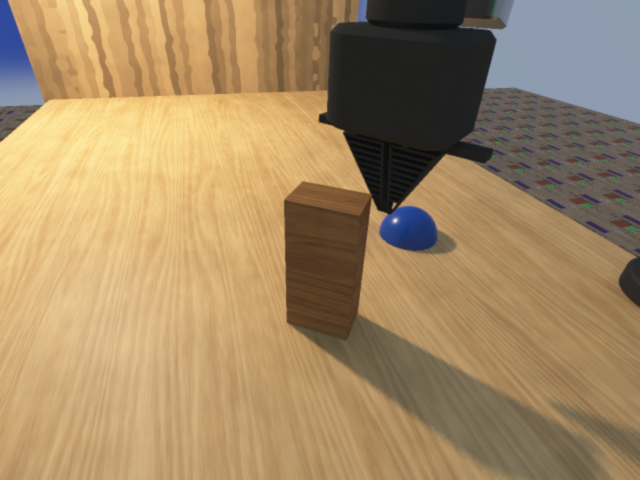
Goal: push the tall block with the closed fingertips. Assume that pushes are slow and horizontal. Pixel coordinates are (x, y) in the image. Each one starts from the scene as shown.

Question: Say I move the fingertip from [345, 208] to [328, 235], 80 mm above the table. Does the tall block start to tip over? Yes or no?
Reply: Yes

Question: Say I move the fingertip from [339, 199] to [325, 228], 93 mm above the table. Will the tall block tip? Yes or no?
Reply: Yes

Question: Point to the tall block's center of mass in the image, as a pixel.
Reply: [325, 264]
